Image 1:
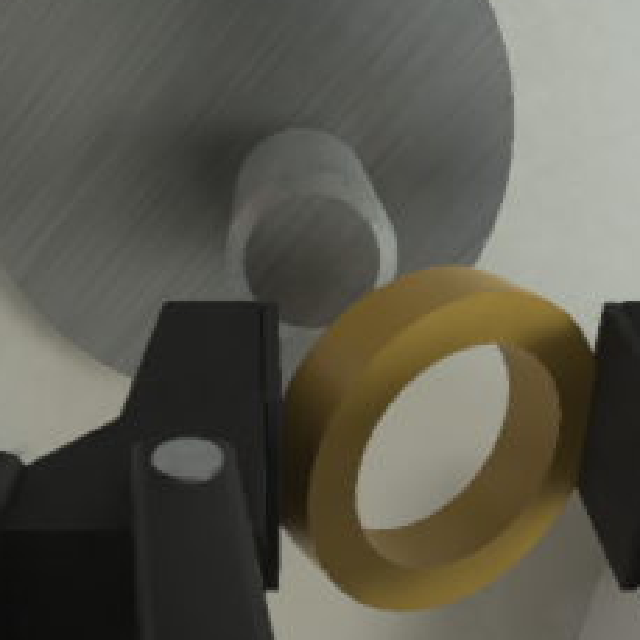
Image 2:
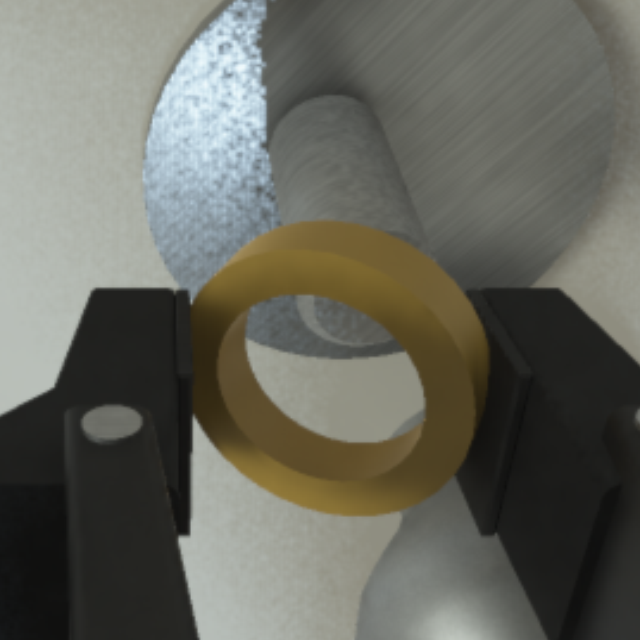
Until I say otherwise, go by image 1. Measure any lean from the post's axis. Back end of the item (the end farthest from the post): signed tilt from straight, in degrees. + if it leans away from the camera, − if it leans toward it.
14°

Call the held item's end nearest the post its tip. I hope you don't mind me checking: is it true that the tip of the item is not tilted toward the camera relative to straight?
No

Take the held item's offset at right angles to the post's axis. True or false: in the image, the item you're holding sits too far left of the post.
False

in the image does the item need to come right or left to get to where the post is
left

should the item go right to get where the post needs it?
no

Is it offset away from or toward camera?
Away

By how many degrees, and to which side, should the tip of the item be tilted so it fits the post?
26° to the right

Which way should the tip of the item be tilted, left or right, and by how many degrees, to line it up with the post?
Right, 26 degrees
